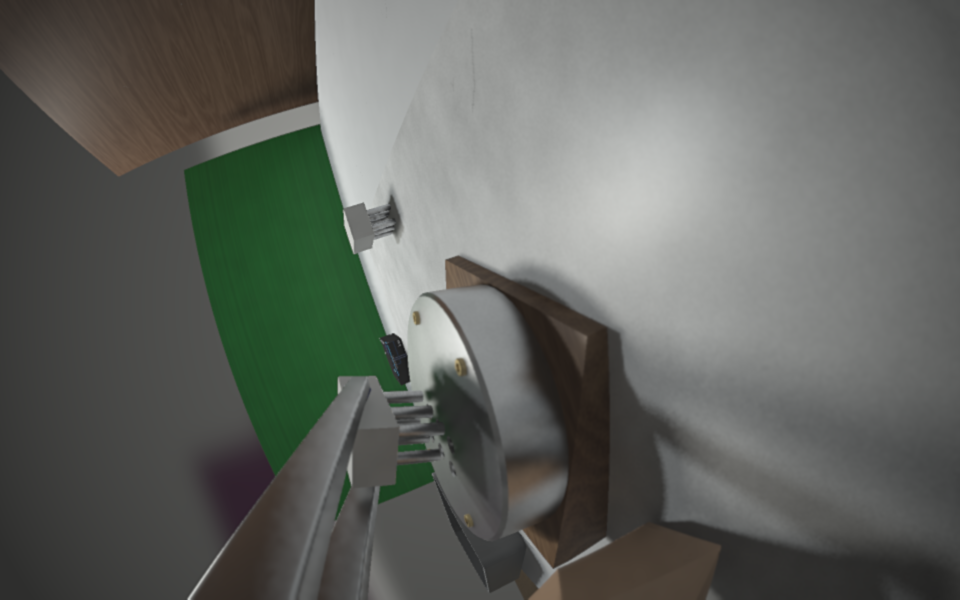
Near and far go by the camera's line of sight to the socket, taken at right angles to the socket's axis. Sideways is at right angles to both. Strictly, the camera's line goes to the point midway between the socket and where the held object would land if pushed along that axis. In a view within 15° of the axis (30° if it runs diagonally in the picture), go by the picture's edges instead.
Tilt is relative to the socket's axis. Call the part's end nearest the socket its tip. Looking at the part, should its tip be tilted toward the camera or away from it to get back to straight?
toward
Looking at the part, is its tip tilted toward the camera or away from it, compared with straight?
away
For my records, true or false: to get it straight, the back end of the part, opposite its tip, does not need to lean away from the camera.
False
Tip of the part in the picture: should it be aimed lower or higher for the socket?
higher
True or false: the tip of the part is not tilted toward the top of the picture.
True
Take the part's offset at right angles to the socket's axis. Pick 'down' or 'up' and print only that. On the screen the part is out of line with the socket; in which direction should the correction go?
down
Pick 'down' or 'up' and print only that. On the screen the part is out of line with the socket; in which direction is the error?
up
